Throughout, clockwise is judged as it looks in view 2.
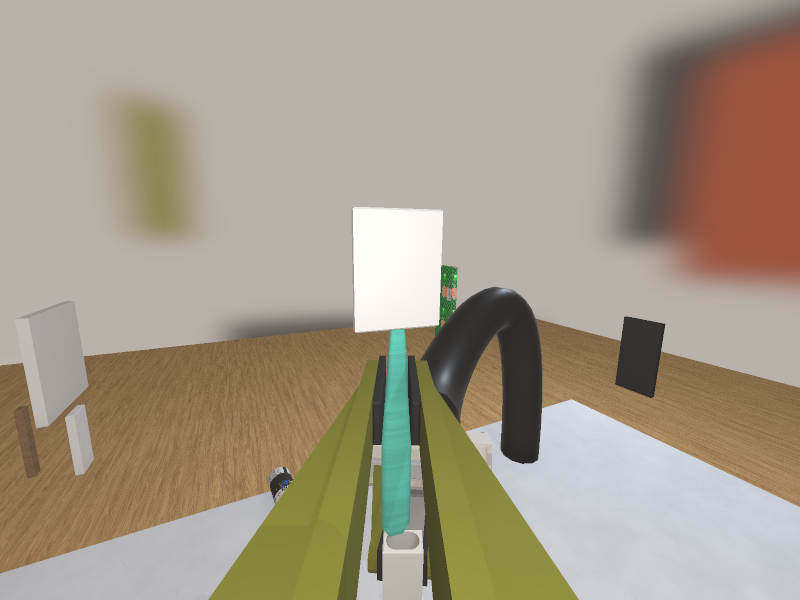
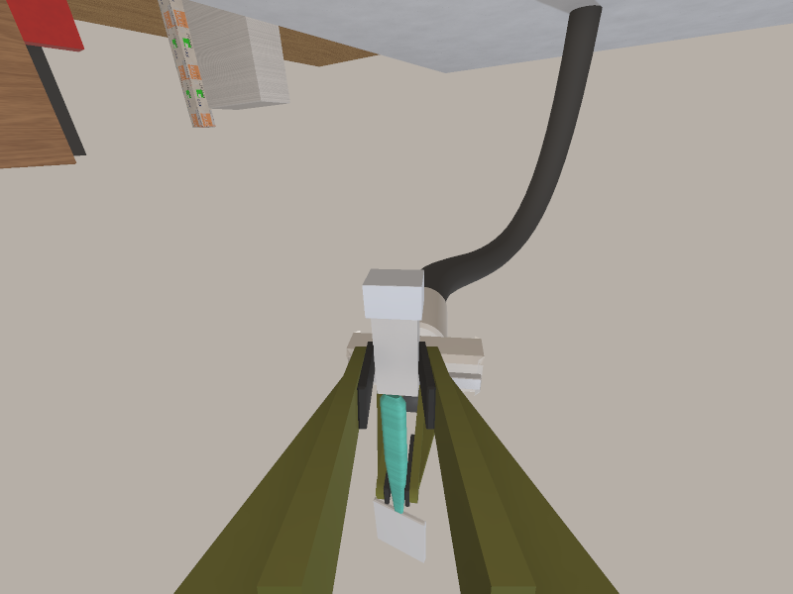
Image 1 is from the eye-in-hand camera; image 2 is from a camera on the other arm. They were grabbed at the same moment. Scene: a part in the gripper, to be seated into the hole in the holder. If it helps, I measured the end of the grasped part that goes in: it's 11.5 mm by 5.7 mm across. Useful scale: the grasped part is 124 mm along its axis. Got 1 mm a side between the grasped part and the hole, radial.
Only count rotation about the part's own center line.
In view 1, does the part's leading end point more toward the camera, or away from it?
Away
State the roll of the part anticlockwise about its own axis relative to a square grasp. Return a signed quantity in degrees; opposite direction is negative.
-18
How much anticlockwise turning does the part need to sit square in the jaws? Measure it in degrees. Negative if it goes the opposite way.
18
